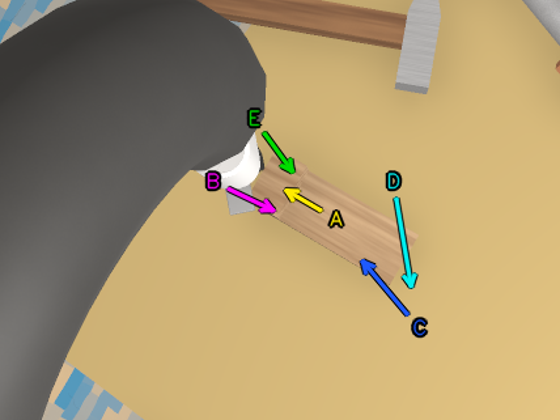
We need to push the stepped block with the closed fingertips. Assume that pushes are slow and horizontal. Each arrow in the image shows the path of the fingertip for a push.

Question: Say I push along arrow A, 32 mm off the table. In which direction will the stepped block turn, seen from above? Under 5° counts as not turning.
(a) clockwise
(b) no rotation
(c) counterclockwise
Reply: b
